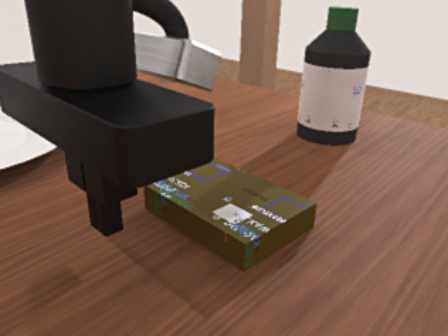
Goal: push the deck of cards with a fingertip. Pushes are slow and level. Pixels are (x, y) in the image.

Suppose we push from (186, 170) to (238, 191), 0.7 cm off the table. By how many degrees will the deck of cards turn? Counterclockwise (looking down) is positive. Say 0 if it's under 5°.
-21
